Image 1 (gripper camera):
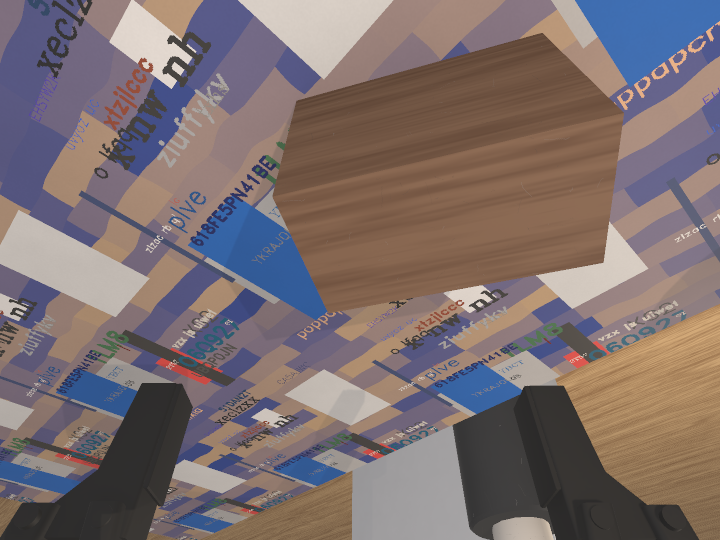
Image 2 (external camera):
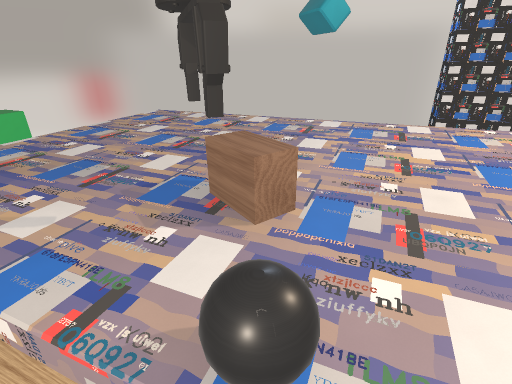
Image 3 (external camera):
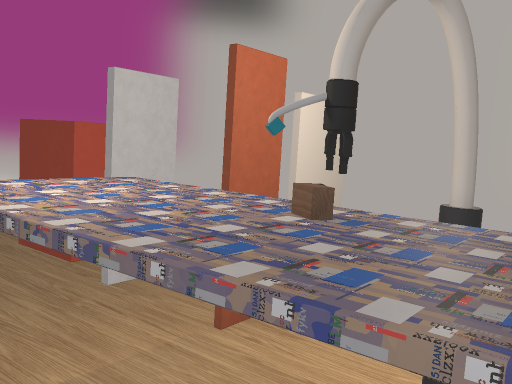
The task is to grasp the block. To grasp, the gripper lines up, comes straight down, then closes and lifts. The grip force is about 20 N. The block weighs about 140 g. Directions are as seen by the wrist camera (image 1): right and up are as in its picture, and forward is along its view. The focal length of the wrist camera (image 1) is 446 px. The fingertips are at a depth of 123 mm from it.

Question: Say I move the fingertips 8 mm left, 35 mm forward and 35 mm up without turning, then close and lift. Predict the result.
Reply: A finger catches its edge, and pushes it aside.

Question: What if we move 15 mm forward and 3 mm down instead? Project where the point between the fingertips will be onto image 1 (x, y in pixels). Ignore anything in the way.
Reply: (354, 393)

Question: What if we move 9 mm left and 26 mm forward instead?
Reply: (327, 374)

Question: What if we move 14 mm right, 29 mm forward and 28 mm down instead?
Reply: (396, 453)
